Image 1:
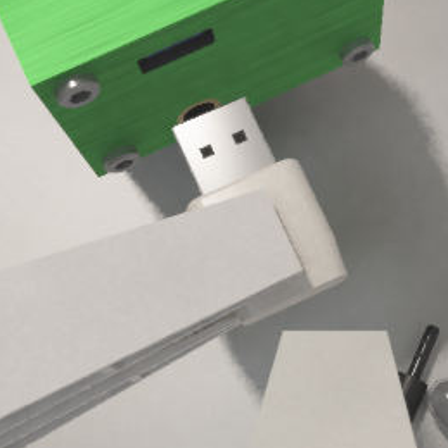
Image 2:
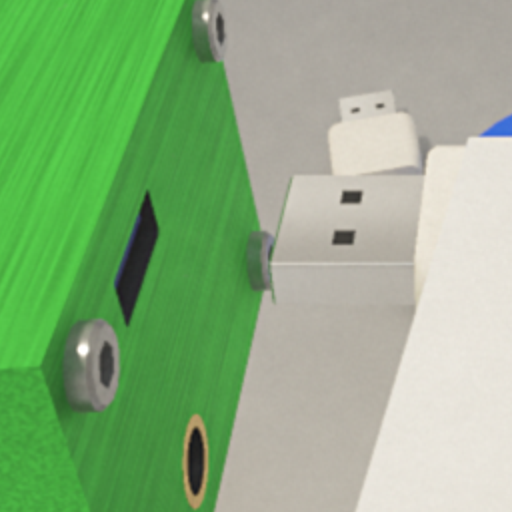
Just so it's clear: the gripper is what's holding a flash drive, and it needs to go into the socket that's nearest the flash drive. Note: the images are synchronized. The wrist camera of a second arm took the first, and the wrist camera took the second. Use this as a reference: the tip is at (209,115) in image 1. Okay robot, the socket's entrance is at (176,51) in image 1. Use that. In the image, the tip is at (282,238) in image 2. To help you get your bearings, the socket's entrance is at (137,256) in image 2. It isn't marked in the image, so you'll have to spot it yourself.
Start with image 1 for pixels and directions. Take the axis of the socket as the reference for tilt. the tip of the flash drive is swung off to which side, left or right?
right
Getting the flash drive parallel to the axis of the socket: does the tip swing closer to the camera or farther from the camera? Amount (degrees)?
farther, 4 degrees
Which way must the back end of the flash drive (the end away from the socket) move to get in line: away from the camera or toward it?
Toward it
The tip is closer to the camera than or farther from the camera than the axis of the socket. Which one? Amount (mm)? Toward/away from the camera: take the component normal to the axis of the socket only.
closer, 1 mm
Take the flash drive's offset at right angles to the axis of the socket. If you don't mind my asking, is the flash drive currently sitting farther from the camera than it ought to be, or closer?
closer
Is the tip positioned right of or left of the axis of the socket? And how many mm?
0 mm
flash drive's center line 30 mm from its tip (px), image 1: (292,293)
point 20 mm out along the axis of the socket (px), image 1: (231,159)
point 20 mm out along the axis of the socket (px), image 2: (372,239)
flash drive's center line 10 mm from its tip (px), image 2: (400,238)
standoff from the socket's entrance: 13 mm
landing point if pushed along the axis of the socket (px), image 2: (135,248)
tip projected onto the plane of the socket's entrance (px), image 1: (175,48)
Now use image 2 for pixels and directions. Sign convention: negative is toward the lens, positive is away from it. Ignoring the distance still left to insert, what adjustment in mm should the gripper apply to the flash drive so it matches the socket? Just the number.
1
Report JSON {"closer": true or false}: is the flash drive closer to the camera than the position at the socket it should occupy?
{"closer": true}
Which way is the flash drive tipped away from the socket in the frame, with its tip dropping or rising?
rising
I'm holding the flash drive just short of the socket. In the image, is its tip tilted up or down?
Up
